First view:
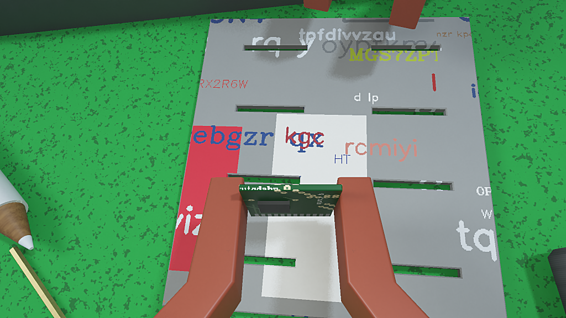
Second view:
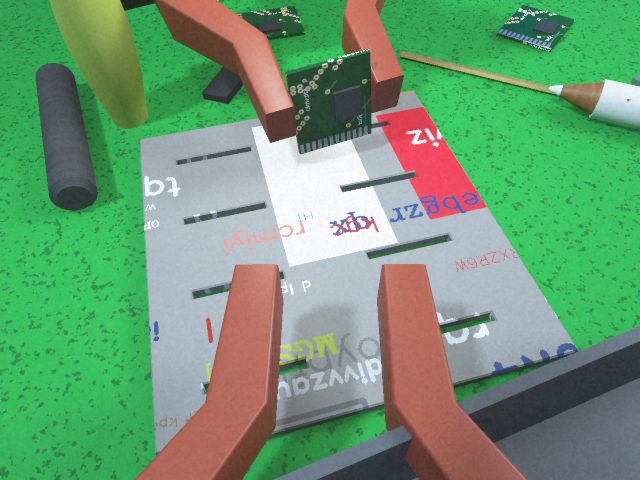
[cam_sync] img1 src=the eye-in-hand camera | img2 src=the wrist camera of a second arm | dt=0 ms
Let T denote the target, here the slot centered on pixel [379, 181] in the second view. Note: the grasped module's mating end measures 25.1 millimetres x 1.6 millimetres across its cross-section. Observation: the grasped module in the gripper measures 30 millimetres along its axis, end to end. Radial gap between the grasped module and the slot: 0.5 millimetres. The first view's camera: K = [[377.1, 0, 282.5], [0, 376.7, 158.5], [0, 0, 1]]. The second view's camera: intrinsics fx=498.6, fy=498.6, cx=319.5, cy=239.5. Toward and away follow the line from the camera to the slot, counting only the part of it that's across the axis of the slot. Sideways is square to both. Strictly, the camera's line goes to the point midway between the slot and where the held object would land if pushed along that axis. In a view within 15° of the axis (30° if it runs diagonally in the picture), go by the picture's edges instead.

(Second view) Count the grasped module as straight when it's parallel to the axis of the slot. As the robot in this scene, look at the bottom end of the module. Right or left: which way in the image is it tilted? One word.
right

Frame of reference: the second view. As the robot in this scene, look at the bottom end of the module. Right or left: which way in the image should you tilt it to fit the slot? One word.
left

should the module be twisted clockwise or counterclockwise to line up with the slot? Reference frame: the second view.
clockwise

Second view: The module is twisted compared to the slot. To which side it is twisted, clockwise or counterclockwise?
Counterclockwise

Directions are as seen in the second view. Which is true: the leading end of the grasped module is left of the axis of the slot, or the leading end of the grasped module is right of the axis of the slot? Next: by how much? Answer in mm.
left, 15.0 mm

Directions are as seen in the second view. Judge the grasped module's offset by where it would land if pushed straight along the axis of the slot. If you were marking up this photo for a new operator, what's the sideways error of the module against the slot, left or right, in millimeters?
Left, 15.0 mm

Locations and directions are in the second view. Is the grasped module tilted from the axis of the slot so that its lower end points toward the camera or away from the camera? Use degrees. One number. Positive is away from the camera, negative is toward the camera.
1

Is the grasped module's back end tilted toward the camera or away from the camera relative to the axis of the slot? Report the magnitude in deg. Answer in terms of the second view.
toward, 1 degree

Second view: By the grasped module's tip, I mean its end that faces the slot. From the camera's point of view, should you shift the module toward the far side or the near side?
The near side

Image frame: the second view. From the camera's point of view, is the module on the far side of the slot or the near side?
The far side
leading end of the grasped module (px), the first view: (290, 214)
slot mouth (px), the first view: (263, 178)
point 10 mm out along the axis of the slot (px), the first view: (258, 169)
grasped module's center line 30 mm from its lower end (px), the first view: (290, 187)
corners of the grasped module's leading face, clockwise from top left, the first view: (251, 211), (330, 211), (330, 216), (251, 216)
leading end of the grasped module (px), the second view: (335, 142)
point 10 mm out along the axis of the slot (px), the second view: (381, 158)
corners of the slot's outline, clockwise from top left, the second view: (340, 186), (414, 171), (417, 176), (342, 191)
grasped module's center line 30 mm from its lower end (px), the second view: (328, 62)
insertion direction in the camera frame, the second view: [0.02, 0.62, 0.78]
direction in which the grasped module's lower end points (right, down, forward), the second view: [0.09, 0.60, 0.79]
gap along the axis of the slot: 7.6 mm
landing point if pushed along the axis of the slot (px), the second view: (335, 160)
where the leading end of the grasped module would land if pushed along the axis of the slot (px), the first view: (292, 219)

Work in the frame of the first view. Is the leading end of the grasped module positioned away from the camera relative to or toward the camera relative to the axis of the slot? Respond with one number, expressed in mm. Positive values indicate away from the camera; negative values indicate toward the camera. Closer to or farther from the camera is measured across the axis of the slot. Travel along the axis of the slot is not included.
-17.2

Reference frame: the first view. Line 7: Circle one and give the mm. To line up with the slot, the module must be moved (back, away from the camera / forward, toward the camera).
Back, away from the camera, 17.2 mm
